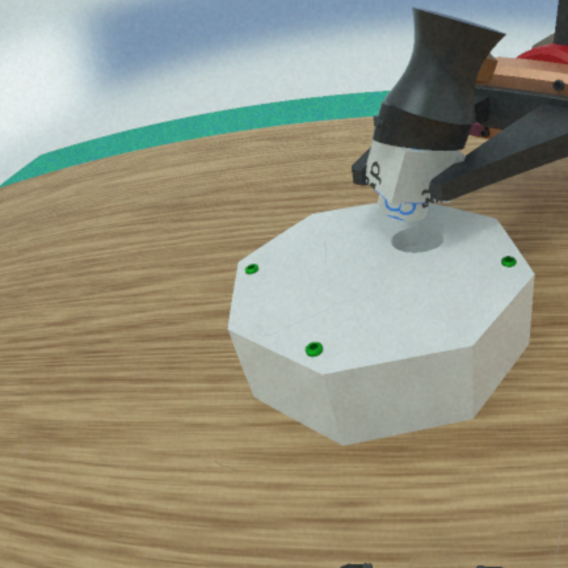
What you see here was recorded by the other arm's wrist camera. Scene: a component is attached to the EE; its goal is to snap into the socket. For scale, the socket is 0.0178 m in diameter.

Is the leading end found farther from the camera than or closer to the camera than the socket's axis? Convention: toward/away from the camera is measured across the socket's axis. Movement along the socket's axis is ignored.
Farther

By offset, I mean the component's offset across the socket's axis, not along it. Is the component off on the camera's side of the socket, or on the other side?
the other side

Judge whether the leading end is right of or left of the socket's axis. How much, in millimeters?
Left, 5 mm

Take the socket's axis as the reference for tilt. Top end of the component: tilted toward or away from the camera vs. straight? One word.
away

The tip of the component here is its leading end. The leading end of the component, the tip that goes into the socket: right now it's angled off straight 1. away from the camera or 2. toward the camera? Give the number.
2

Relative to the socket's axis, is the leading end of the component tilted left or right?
Left

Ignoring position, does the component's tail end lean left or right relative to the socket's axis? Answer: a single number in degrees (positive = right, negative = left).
18

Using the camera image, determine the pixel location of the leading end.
[401, 210]

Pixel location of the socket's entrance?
[417, 239]

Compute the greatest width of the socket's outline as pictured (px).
54 px

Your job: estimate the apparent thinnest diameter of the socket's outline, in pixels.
26 px

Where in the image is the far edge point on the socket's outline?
[416, 226]

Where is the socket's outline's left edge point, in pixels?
[391, 241]

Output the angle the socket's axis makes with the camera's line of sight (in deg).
61 degrees

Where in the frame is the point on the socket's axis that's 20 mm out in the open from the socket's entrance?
[413, 184]

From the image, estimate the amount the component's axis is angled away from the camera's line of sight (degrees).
67 degrees

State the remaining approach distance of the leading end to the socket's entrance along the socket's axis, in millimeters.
10 mm

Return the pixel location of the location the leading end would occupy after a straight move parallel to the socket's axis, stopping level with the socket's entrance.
[403, 238]

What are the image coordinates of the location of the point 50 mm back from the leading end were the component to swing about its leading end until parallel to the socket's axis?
[389, 57]
